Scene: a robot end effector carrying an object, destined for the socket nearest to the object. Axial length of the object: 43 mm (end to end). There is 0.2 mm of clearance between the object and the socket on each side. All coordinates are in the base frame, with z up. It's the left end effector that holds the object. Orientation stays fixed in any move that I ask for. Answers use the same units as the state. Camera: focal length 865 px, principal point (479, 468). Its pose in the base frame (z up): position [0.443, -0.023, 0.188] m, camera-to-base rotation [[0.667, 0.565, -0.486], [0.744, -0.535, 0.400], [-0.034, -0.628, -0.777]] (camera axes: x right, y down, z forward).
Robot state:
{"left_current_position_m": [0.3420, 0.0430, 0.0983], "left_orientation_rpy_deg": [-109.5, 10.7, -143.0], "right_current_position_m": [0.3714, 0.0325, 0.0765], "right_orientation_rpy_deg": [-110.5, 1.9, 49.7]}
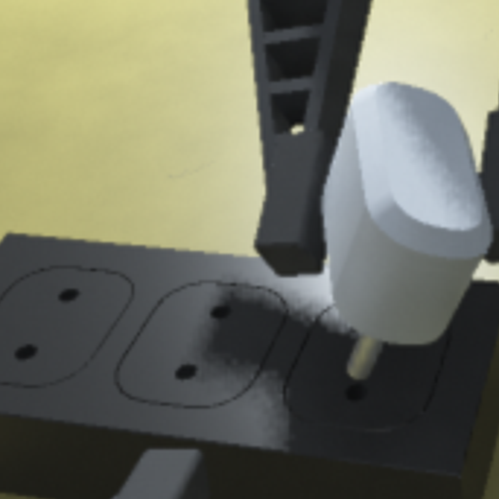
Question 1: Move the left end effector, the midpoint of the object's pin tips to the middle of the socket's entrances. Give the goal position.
[0.3385, 0.0475, 0.0857]
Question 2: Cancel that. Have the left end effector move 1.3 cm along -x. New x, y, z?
[0.3290, 0.0430, 0.0983]
